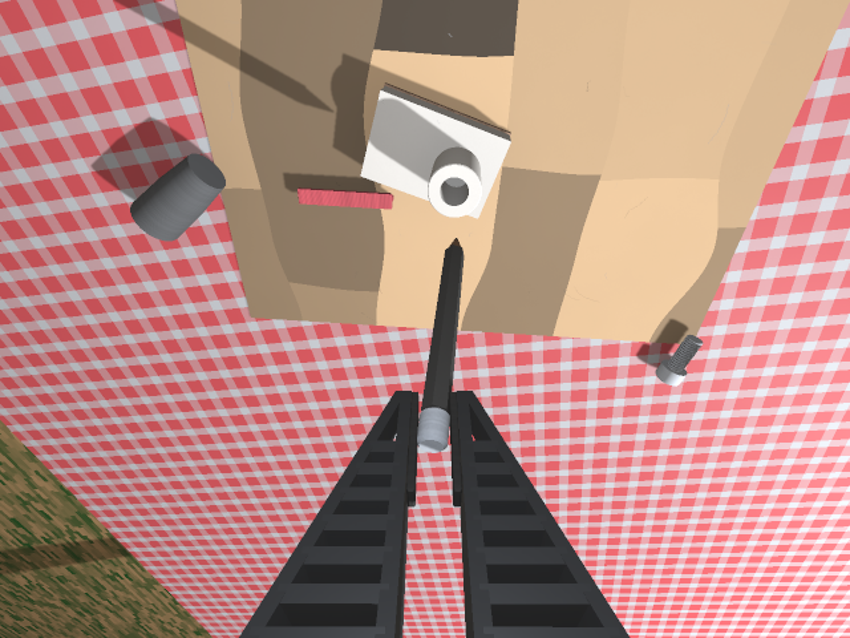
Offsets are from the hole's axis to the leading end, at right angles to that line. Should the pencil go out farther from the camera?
No
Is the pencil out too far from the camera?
Yes
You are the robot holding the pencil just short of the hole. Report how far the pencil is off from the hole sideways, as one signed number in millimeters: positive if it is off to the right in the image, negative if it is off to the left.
+2.8 mm
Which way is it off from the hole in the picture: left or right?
Right
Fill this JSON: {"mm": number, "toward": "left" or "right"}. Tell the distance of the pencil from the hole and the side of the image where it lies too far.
{"mm": 2.8, "toward": "right"}
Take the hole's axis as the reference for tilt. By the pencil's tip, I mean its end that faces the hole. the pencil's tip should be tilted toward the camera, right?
no
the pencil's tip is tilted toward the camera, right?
yes
